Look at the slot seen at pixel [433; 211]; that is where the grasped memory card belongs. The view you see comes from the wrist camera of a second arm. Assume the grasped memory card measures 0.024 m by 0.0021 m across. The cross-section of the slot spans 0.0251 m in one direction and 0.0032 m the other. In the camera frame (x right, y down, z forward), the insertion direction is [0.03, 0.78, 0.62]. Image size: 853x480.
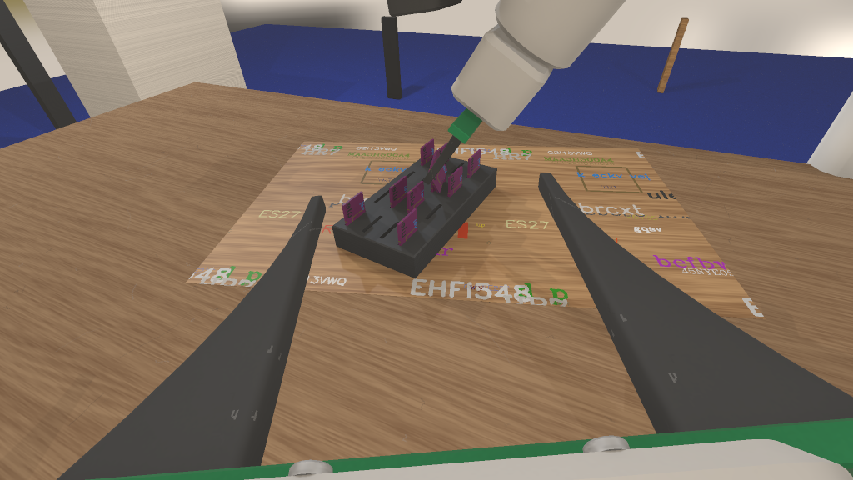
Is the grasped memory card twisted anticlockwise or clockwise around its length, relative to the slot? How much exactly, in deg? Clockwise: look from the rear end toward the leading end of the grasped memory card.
8° anticlockwise
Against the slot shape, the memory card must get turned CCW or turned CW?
CW
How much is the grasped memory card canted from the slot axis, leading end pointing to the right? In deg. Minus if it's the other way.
15
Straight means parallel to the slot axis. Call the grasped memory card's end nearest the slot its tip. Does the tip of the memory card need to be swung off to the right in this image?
No.
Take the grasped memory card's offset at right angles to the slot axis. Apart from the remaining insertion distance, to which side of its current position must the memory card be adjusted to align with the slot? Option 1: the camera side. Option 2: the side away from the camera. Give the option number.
1
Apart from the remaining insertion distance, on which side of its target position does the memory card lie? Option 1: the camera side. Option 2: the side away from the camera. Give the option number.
2
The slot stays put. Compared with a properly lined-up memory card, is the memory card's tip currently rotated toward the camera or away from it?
The tip is rotated 30° away from the camera.
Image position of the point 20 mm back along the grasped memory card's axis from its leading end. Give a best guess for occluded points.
(436, 169)
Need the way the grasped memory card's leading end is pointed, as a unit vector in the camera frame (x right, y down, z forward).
[0.30, 0.35, 0.89]
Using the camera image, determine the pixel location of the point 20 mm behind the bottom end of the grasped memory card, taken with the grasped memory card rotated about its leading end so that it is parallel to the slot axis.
(442, 160)
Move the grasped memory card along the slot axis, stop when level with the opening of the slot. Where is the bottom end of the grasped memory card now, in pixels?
(442, 192)
